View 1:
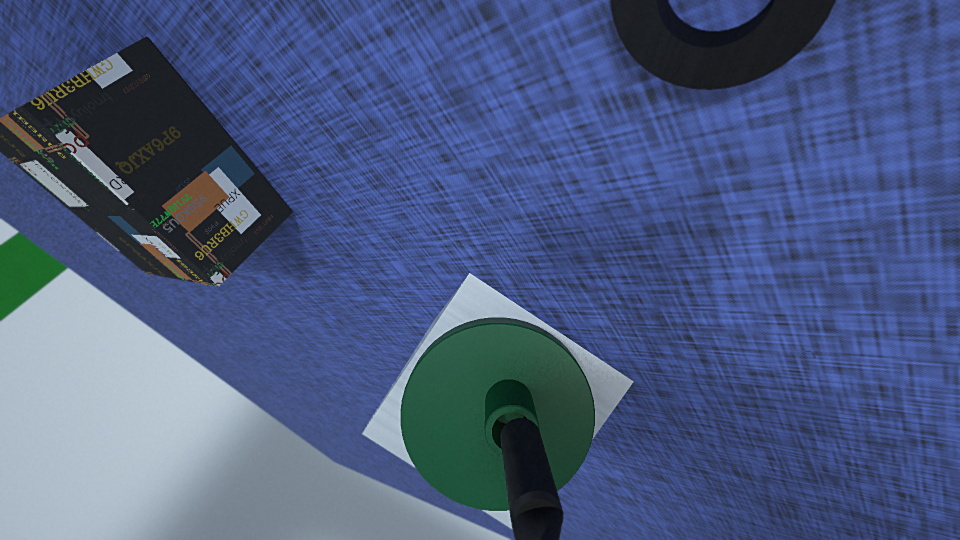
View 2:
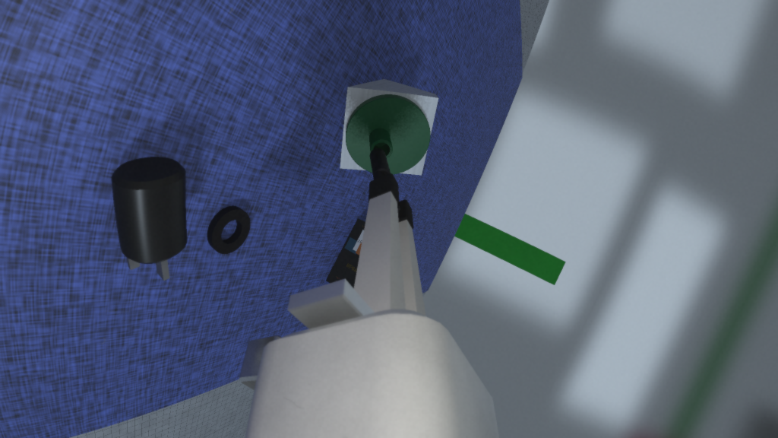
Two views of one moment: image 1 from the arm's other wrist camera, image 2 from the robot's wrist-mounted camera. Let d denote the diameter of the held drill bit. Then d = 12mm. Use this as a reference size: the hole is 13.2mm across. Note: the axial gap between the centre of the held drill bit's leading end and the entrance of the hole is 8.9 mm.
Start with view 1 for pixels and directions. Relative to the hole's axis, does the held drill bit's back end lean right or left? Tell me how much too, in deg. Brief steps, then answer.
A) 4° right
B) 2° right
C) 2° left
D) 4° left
Leading end at (519, 434)
30 mm back along its center line: (532, 497)
If it were straight, that would be at (528, 491)
The difference has a component of 3.7 px right
At about 4.17 px/mm, that's 3.7 / 4.17 = 0.9 mm
Its back end leans asin(0.9 / 30) = 2° that way, so its leading end points left
=> B
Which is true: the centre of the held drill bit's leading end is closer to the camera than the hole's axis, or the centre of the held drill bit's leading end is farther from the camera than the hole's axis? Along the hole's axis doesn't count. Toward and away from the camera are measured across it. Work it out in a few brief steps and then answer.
View 1: leading end at (519, 434), hole at (512, 432)
View 2: leading end at (377, 155), hole at (381, 150)
Let g be the gap along the axis, d the offset away from view 1's camera, and s the offset to the right in view 1
s ≈ 2.2 mm
In view 1 it looks 1.0 mm out along the axis: 0.42 g + 0.91 d - 0.01 s = 1.0
In view 2 it looks 3.2 mm out along the axis: 0.44 g - 0.39 d - 0.81 s = 3.2
Solving: g = 8.7 mm, d = -2.9 mm
=> Closer
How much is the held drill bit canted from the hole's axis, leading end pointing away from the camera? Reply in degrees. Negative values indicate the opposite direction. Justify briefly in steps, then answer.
If it were straight, the held drill bit would be seen about 25° from end-on
It's seen about 29° from end-on
Its back end leans 29 - 25 = 4° farther from the camera, so its leading end points closer to the camera
=> -4
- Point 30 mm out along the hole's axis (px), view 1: (518, 484)
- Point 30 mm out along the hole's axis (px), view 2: (384, 168)
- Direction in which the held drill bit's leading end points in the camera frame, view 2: [-0.12, -0.56, 0.82]
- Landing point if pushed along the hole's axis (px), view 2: (376, 150)
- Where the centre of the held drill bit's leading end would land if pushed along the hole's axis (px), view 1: (518, 422)
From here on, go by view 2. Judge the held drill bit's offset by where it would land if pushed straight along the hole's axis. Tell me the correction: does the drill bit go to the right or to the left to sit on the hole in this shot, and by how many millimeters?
To the right, 3.7 millimeters
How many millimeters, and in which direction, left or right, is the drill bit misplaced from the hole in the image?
3.7 mm, left
